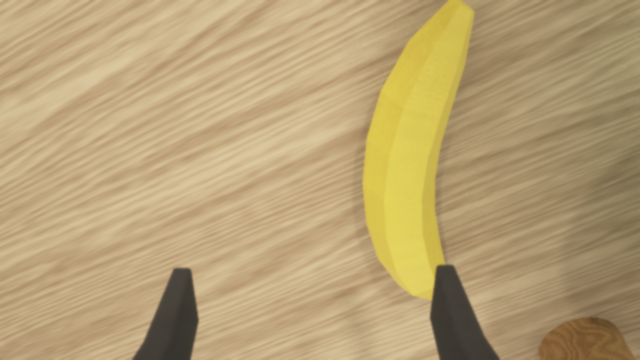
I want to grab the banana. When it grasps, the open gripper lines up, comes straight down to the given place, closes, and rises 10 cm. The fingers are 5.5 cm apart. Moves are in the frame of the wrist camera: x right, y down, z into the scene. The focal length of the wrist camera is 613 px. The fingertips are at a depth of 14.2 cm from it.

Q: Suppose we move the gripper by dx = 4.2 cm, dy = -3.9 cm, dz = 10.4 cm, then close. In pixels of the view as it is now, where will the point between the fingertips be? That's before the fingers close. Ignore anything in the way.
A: (420, 147)

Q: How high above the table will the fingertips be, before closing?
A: 0.4 cm

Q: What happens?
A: It's held firmly, and lifts cleanly.

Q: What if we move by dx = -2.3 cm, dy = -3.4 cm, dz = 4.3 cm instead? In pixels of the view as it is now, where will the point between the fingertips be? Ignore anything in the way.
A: (240, 156)

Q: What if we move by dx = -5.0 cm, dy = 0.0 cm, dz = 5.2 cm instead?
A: (156, 264)
